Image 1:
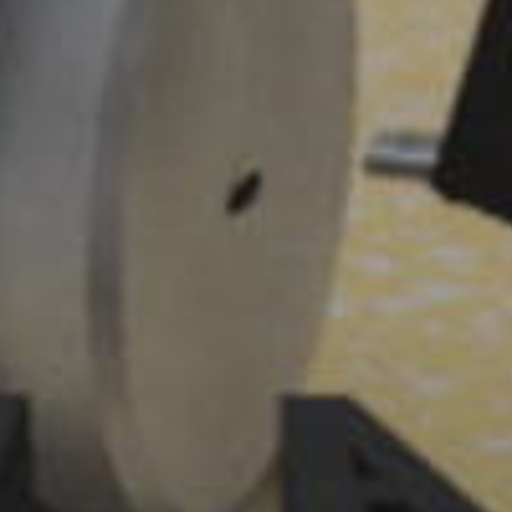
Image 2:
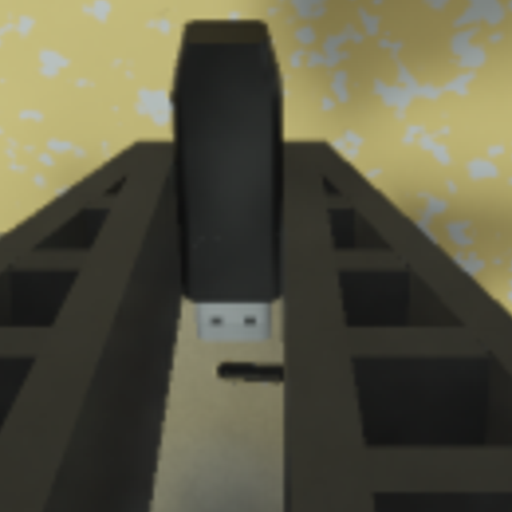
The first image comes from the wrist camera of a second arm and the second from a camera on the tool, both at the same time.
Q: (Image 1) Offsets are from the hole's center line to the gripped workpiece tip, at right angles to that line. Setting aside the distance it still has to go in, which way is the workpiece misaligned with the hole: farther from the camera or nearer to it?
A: Farther

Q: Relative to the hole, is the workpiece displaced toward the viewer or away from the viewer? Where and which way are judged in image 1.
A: Away from the viewer

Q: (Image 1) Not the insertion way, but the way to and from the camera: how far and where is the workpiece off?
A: 1.2 mm too far from the camera

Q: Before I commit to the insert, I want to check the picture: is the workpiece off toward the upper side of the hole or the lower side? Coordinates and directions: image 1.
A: It's off toward the upper side in the picture.

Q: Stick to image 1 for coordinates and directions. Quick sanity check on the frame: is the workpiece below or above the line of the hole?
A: Above
